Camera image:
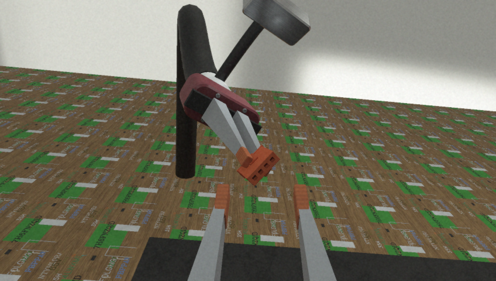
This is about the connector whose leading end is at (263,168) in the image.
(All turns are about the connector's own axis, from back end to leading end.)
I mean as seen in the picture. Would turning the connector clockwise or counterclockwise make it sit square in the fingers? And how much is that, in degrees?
counterclockwise, 19 deg
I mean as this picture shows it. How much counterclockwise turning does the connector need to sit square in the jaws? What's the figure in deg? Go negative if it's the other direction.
+19
